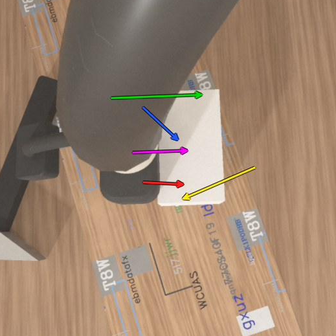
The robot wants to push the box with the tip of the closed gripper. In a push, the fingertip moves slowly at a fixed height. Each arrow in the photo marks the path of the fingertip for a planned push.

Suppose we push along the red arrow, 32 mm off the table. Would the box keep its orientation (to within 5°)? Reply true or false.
false

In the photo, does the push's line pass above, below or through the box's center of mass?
Below it

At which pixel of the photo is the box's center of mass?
[188, 150]

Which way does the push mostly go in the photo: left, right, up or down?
right

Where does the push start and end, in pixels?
From [143, 182] to [182, 184]
